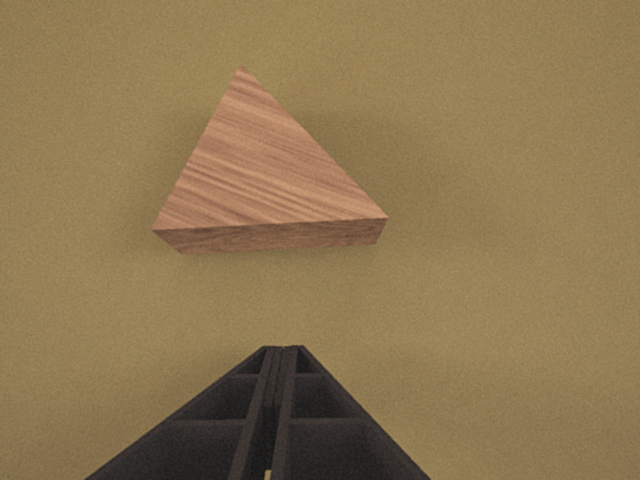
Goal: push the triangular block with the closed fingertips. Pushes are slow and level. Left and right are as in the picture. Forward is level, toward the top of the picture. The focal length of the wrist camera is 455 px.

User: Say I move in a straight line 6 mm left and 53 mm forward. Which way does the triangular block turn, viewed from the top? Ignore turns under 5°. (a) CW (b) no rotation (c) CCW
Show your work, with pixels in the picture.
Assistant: The push goes from (283, 371) to (268, 201).
In the picture, it goes mostly up.
The center of mass is at (265, 186).
The push's line passes through the center of mass.
Pushing up, through the center of mass, slides it with almost no turn.
Answer: b
